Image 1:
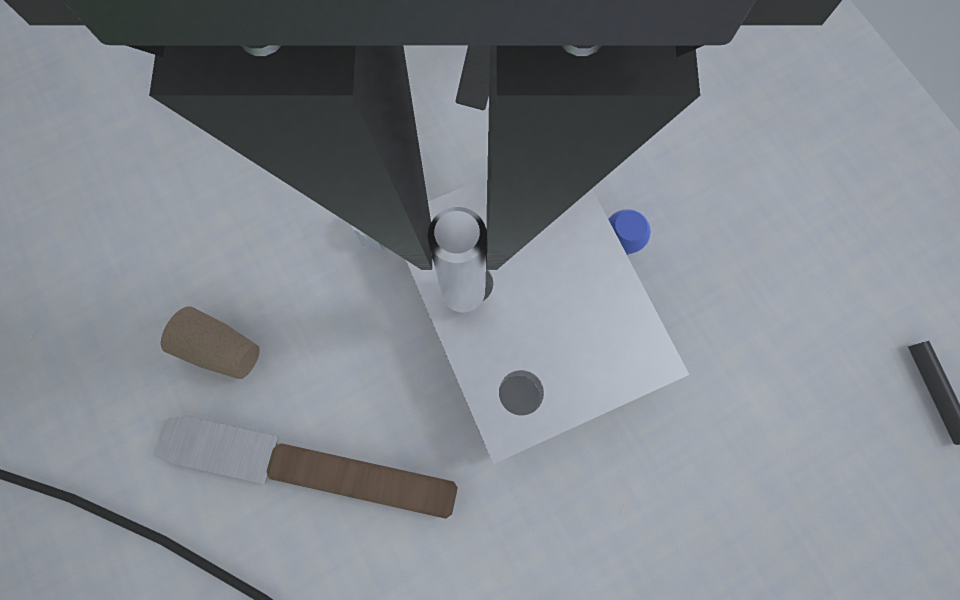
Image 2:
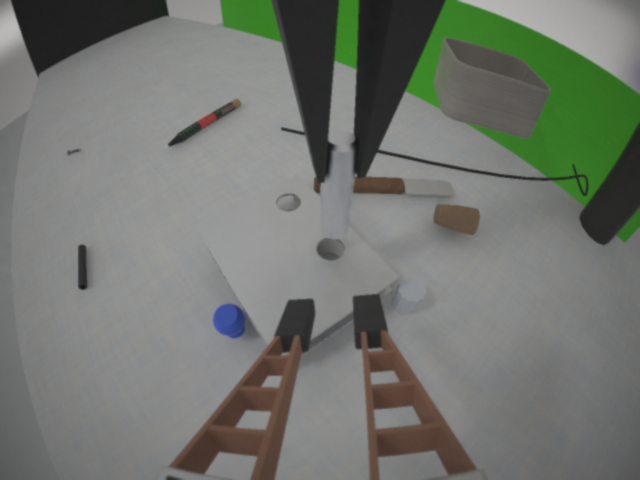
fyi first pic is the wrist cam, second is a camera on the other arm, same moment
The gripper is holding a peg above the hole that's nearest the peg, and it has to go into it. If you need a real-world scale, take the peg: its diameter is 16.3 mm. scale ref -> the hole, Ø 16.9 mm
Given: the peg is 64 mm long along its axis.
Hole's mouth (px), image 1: [471, 283]
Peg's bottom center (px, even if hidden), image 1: [463, 292]
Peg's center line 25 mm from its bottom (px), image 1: [461, 273]
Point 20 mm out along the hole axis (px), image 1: [471, 268]
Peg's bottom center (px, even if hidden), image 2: [333, 230]
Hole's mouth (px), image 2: [330, 248]
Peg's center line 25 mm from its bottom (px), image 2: [336, 200]
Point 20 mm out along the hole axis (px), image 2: [332, 226]
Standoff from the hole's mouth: 0.90 cm
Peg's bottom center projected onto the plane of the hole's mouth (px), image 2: [333, 239]
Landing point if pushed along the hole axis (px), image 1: [463, 298]

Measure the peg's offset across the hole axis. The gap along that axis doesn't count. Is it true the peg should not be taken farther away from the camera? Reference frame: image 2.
Yes

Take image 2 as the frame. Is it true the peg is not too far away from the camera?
No

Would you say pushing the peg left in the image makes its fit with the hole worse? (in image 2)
No

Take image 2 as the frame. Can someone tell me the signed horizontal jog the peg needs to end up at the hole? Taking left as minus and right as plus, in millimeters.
-1.1 mm
